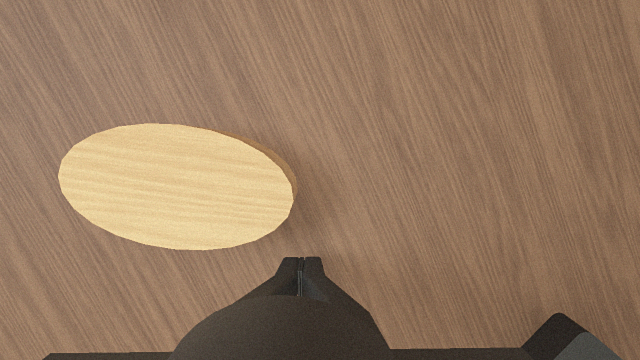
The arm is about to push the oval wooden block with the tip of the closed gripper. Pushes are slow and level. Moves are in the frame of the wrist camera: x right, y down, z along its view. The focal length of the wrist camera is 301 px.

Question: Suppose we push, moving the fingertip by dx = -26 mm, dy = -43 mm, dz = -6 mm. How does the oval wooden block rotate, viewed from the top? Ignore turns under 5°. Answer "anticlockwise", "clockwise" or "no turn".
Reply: anticlockwise

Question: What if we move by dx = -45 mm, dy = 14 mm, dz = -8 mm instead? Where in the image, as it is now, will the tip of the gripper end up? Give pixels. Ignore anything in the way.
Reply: [214, 300]

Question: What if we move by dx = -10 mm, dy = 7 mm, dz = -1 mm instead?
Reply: [283, 282]

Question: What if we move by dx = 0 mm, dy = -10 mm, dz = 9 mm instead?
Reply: [303, 246]
